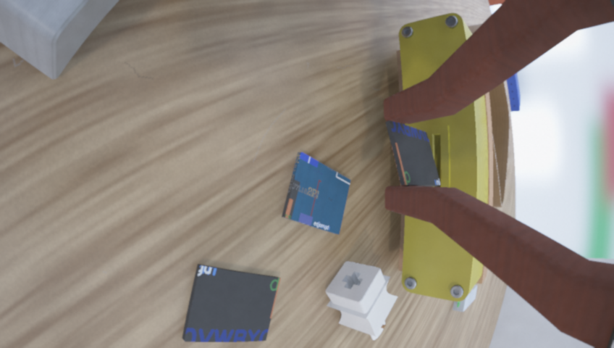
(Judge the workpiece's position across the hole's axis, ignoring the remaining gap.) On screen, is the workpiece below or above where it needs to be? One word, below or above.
above
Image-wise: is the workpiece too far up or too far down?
Too far up
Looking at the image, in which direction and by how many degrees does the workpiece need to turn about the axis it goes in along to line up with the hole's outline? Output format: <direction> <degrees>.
clockwise 16
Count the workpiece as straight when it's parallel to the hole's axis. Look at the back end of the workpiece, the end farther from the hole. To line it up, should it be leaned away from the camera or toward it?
Toward it
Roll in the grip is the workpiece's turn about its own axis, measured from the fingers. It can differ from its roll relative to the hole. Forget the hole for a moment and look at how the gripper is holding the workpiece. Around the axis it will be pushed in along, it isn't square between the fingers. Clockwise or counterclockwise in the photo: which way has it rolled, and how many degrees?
counterclockwise, 16 degrees
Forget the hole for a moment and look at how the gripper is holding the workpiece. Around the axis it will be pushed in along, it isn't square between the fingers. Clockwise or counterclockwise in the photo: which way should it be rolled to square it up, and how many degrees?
clockwise, 16 degrees
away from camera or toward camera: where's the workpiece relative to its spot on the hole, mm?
away from camera, 1.8 mm
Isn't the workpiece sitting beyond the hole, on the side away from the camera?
Yes
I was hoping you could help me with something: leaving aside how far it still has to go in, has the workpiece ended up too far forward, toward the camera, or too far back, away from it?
back
